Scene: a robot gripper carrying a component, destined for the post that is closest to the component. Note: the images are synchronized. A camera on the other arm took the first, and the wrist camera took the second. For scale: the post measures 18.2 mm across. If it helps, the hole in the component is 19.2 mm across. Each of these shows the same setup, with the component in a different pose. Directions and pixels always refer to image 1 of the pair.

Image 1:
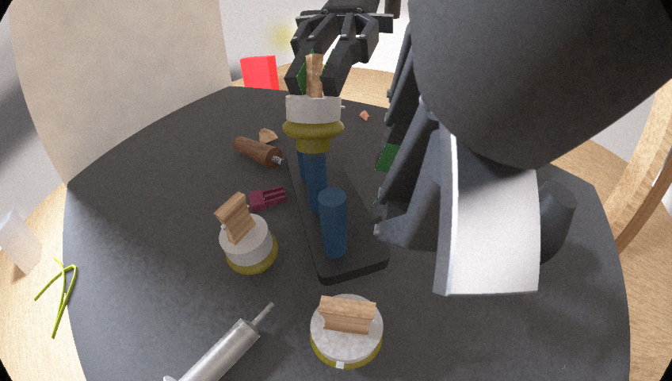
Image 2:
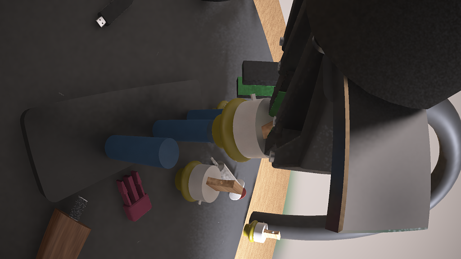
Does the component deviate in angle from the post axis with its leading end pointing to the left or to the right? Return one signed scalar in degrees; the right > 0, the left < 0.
-5
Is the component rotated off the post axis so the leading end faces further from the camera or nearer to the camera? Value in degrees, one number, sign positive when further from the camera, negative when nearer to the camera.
-10

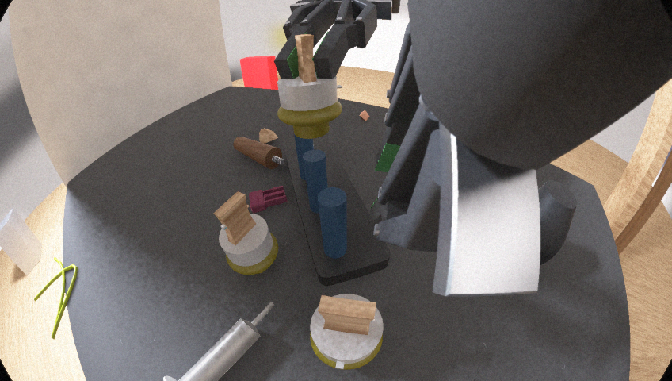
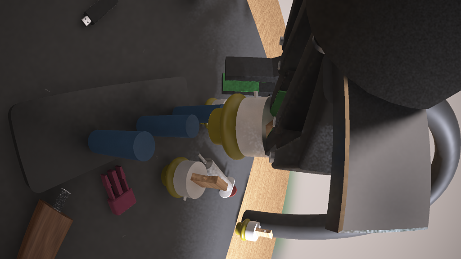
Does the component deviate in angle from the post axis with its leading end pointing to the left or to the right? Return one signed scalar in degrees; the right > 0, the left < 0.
0
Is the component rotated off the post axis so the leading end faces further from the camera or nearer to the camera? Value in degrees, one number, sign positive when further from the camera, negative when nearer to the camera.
0
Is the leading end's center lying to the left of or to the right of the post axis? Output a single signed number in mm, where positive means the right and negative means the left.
0.0
